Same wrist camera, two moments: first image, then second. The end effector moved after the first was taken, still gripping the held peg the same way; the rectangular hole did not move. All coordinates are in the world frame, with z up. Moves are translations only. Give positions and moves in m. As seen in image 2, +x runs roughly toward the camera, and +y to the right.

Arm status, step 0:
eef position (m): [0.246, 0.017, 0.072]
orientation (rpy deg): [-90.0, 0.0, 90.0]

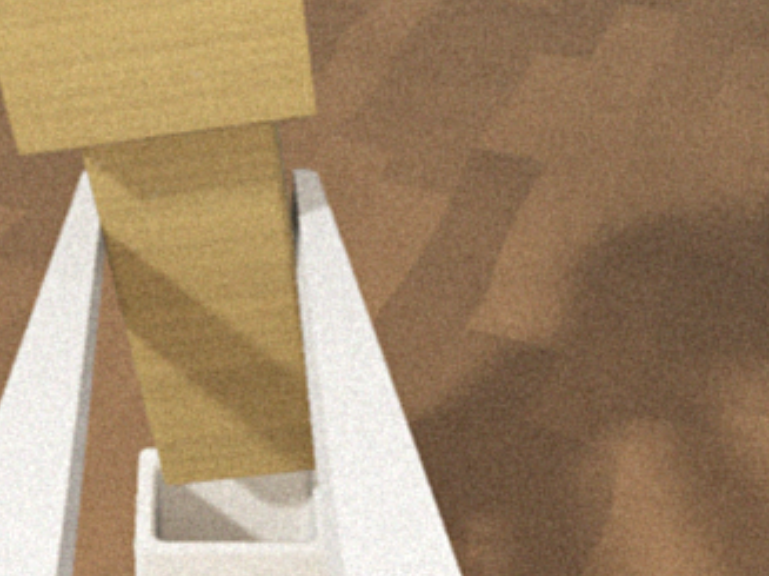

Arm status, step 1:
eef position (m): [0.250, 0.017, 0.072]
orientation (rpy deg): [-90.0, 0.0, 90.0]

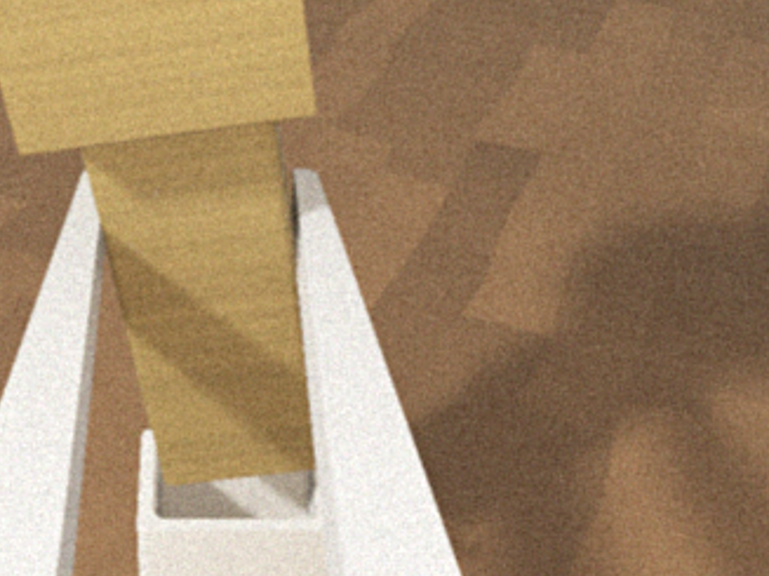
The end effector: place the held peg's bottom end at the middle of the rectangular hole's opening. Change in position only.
[-0.001, -0.001, -0.007]
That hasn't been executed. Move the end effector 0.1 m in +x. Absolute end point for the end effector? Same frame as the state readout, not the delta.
[0.350, 0.017, 0.072]
